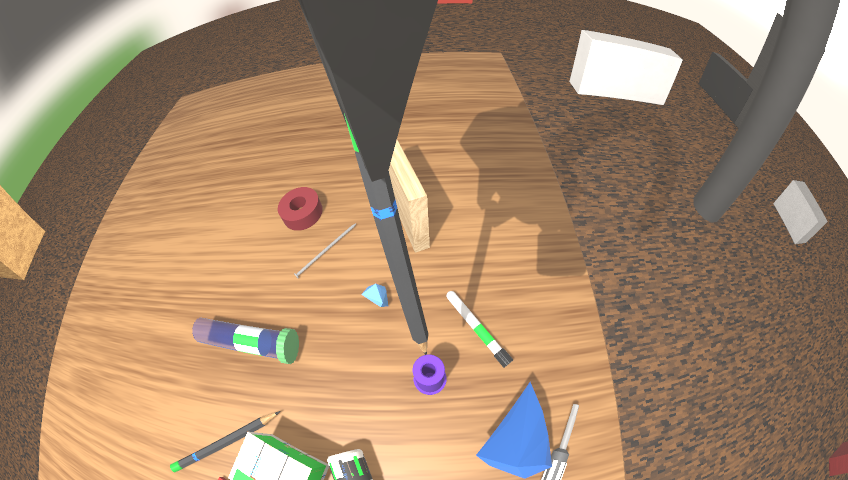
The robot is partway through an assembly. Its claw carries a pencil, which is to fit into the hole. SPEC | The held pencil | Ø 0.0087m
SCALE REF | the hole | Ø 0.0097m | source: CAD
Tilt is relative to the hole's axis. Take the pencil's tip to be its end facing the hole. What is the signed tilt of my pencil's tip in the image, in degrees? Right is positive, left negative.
6°
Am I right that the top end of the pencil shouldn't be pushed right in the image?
No
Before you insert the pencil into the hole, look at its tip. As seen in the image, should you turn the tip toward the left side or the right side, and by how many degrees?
The left side, 6 degrees
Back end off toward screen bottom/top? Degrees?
Toward screen top, 15°
